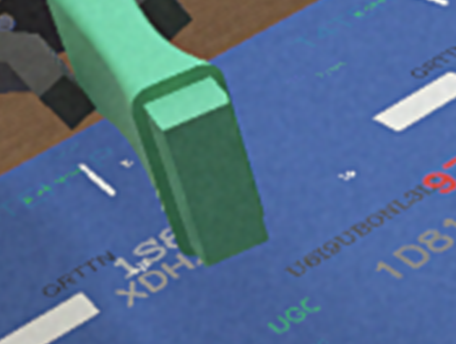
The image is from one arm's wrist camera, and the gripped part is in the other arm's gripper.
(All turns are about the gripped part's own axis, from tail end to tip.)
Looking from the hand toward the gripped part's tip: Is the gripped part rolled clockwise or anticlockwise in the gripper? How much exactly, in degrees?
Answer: anticlockwise, 22°
